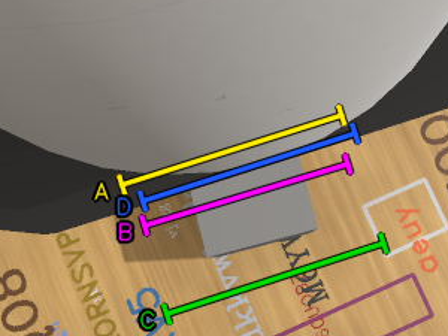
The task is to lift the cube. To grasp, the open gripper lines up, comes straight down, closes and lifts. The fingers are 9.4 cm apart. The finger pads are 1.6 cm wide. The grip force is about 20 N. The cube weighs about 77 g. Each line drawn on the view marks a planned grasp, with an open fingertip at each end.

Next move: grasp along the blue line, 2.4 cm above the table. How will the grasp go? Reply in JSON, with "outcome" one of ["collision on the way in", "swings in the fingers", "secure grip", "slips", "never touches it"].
{"outcome": "secure grip"}
